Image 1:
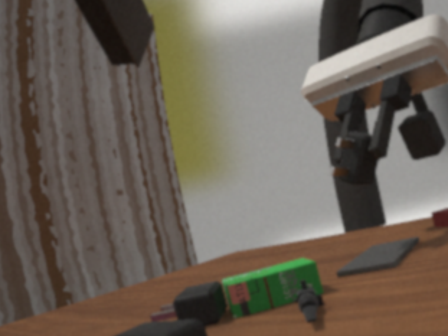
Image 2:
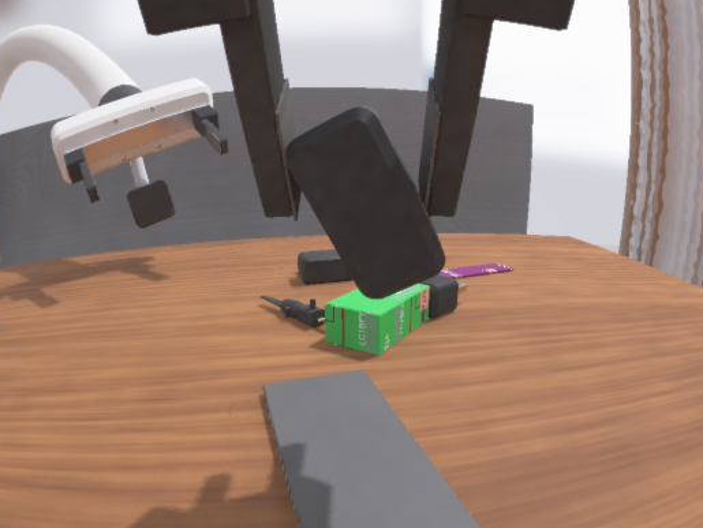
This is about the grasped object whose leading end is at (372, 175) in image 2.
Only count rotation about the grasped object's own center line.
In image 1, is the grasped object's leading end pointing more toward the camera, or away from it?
Toward

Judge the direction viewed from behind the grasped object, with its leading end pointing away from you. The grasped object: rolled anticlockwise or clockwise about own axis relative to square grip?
Anticlockwise
